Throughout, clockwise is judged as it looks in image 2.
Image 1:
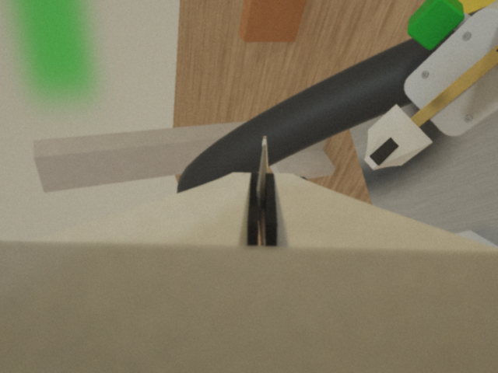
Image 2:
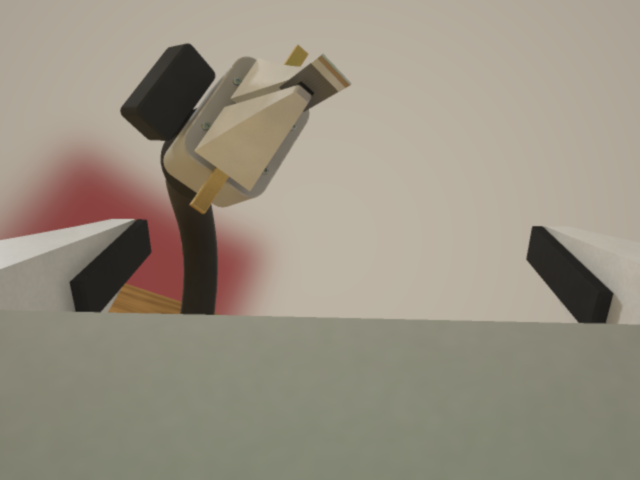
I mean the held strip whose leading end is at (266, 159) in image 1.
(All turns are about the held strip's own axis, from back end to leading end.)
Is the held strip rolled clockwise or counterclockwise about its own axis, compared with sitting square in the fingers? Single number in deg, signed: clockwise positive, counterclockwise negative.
4.8

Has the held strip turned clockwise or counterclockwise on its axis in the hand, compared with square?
Clockwise
